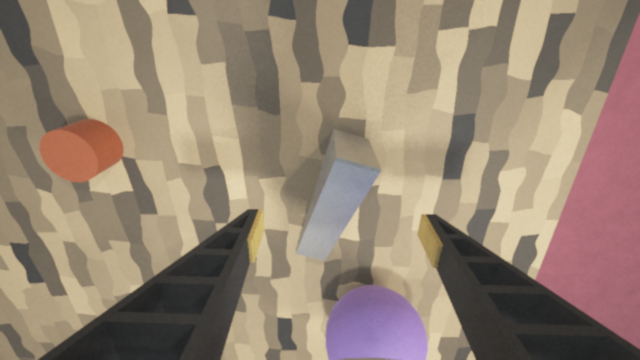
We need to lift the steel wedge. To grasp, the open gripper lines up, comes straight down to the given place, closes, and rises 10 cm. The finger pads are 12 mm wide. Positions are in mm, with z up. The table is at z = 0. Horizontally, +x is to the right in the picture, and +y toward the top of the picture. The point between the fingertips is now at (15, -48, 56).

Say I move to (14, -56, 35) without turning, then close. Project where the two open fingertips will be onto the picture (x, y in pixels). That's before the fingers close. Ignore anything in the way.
(269, 210) and (403, 213)

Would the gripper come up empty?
Yes.

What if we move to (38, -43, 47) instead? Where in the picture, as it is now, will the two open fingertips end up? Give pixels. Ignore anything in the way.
(313, 202) and (462, 206)

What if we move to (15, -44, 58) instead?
(262, 213) and (421, 218)

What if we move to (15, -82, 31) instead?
(276, 245) and (398, 248)

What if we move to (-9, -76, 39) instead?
(231, 245) and (360, 249)

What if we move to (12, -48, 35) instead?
(264, 198) and (400, 201)

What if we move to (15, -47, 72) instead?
(256, 238) and (430, 243)
